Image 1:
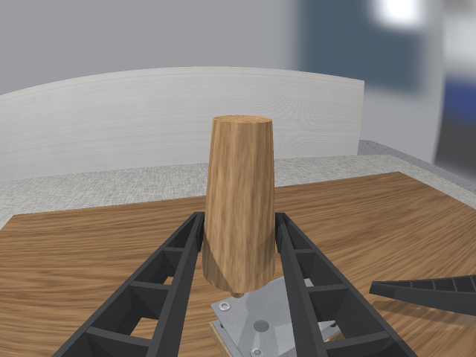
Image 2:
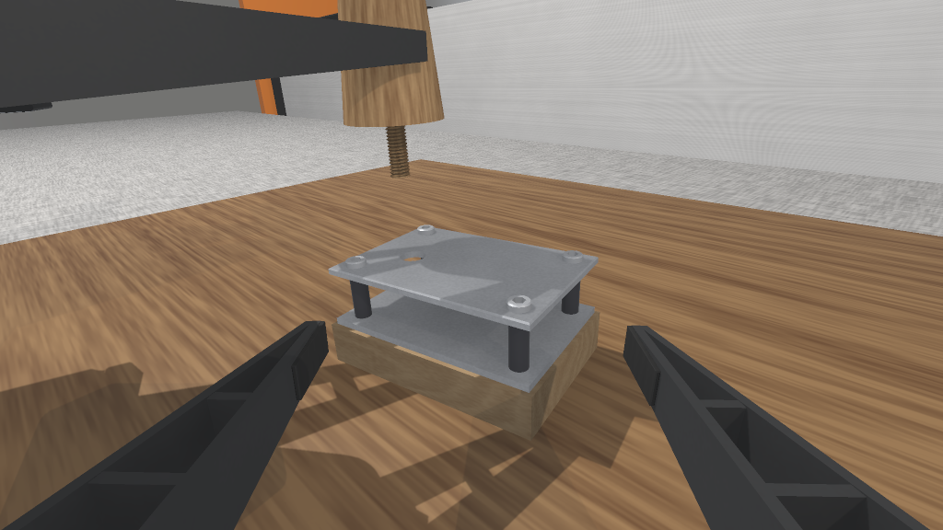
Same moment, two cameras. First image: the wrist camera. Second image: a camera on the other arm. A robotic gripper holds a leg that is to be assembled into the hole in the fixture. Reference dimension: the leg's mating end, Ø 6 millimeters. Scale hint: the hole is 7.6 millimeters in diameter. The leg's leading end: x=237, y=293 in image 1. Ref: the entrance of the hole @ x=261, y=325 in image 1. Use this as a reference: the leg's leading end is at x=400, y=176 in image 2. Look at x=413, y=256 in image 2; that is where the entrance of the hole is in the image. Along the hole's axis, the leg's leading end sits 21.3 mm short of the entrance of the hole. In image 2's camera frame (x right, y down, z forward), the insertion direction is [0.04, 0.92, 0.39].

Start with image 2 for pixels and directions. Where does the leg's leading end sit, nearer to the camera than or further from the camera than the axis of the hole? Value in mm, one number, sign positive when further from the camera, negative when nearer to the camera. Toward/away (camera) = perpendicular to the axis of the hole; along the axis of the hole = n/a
11.8

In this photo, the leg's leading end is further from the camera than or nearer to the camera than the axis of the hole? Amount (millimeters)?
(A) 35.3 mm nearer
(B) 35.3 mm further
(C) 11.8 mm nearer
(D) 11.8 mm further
D

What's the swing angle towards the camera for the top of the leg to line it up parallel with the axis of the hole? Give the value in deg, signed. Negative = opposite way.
-1

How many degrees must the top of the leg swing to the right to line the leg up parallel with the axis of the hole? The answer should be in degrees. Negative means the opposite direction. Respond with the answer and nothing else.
0
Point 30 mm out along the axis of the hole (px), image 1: x=266, y=283
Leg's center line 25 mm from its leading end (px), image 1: x=238, y=248
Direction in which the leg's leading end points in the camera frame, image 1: [-0.02, 0.93, 0.38]
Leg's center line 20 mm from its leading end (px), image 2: x=393, y=105
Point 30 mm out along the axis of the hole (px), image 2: x=403, y=152
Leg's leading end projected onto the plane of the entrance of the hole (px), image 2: x=407, y=243
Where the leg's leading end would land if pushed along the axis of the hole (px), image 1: x=237, y=321

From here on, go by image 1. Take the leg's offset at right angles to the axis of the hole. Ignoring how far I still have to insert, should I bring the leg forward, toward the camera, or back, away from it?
I should bring it forward.

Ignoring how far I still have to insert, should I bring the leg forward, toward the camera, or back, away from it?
I should bring it forward.
